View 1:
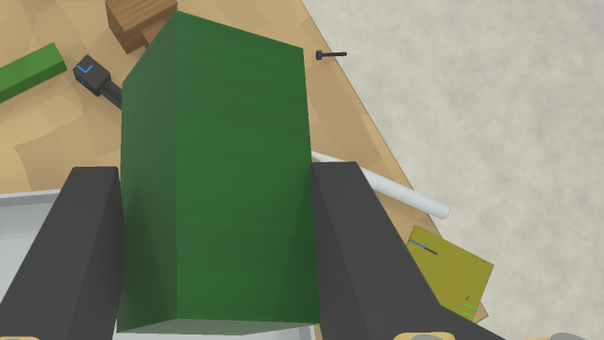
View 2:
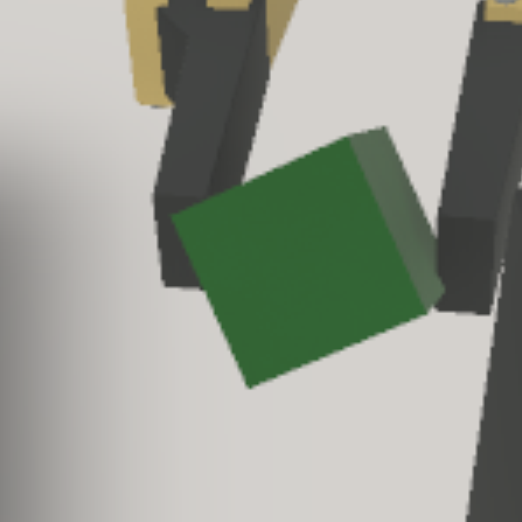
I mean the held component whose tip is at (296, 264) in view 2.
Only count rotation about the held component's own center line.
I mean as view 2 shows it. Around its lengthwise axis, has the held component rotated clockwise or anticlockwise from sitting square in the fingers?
anticlockwise

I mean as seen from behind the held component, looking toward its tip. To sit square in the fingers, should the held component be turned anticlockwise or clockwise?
anticlockwise

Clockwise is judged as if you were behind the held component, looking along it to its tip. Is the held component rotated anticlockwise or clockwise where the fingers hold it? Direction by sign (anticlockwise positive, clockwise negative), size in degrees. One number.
-29
